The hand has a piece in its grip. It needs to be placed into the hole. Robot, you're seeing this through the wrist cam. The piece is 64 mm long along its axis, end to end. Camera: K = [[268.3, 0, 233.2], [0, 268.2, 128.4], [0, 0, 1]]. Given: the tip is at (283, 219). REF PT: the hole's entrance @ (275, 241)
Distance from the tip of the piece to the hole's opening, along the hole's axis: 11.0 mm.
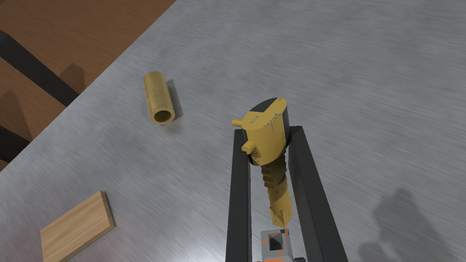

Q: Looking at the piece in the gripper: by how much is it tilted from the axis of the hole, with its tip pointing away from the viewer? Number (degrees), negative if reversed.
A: +1
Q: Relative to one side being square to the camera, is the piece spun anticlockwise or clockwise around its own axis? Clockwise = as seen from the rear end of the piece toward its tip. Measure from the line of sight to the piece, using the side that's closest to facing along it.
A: clockwise
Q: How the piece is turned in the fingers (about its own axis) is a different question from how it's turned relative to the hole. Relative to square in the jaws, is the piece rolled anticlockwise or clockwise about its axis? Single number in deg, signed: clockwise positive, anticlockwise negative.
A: +31
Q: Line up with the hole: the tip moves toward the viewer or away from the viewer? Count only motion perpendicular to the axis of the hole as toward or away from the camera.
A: toward
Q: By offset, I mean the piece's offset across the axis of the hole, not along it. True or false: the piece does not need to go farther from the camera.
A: True
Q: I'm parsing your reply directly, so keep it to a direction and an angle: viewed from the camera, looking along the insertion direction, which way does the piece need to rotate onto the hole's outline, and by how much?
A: counterclockwise 31°
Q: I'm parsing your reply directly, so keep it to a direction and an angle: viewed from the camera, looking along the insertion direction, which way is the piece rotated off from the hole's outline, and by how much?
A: clockwise 31°
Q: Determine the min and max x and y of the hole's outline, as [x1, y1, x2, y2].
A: [268, 232, 283, 250]
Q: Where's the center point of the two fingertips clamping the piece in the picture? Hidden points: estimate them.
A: (268, 147)
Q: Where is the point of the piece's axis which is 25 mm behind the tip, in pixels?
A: (276, 183)
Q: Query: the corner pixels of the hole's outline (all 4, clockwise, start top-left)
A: (268, 233), (281, 232), (283, 249), (269, 250)
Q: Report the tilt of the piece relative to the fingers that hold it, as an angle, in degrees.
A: 92
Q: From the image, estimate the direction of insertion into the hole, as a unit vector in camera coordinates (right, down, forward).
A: [0.22, 0.85, 0.47]
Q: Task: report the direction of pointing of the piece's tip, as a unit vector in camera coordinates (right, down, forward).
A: [0.21, 0.85, 0.48]
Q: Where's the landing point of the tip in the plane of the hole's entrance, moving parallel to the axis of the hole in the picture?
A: (285, 233)
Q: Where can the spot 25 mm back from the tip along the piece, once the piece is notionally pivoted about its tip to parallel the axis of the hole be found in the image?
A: (276, 183)
